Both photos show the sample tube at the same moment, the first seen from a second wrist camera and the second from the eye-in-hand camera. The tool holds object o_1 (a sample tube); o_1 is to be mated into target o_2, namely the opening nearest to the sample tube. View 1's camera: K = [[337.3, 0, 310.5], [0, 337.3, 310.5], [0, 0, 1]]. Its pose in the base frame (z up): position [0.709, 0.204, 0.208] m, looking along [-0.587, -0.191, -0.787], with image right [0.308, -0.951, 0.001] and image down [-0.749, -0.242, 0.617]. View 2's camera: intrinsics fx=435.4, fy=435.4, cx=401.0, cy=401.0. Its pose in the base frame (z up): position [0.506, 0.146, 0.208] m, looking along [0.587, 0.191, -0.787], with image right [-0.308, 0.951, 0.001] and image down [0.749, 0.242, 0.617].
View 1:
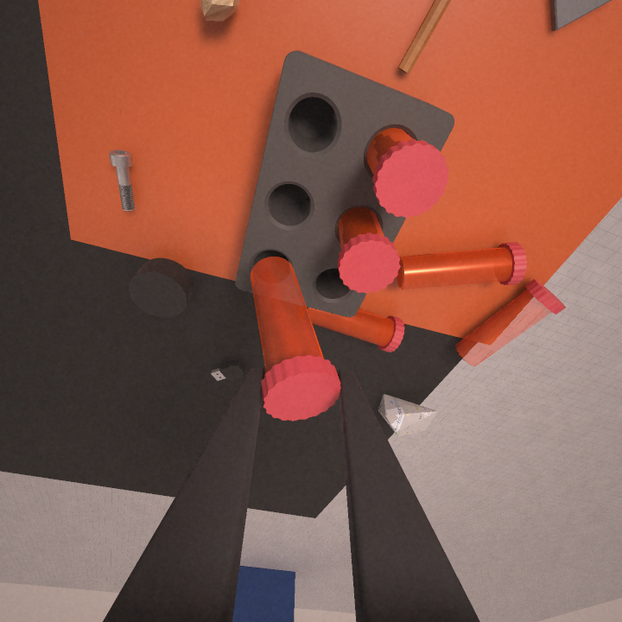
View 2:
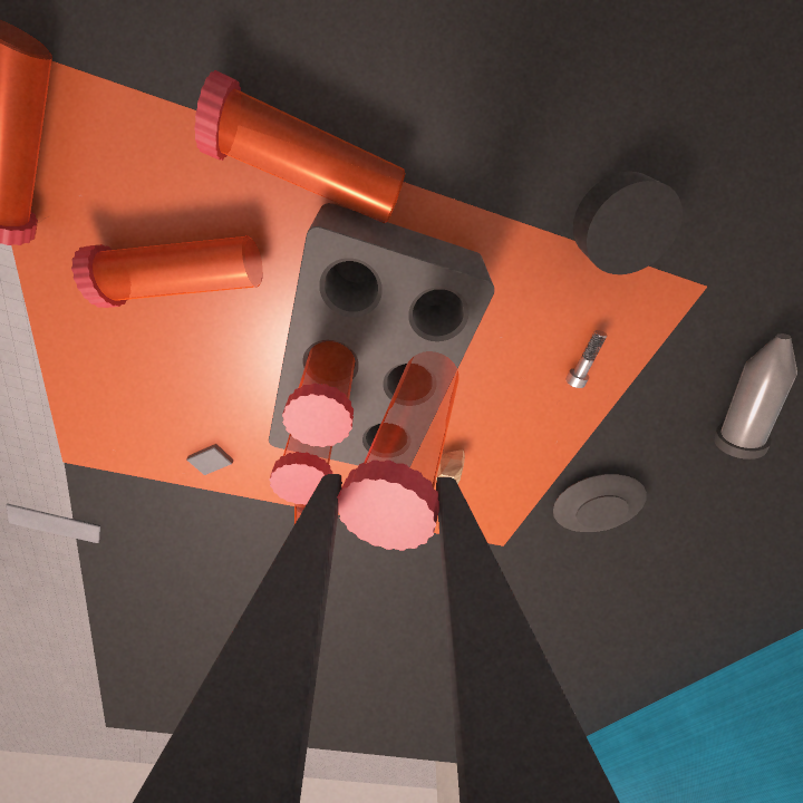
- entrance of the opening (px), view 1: [271, 268]
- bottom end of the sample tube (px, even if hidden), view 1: [272, 274]
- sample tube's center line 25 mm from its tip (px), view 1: [279, 302]
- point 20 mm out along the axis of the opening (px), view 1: [268, 285]
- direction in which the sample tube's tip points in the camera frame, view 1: [-0.23, -0.64, 0.73]
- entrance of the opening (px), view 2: [438, 315]
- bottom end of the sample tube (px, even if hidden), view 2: [432, 374]
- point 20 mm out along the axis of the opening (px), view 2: [441, 336]
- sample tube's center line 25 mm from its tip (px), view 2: [421, 406]
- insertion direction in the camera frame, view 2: [0.00, -0.62, 0.79]
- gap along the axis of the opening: 30 mm
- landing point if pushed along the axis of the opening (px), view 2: [428, 340]
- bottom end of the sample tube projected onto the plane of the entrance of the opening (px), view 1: [276, 249]

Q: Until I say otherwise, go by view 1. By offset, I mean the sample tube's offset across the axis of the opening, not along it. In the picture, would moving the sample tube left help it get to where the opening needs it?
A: Yes

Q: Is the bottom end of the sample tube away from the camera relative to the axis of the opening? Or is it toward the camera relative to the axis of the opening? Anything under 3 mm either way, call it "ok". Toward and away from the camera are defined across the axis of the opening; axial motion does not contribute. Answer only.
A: toward

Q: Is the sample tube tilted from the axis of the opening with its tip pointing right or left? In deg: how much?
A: left, 13°
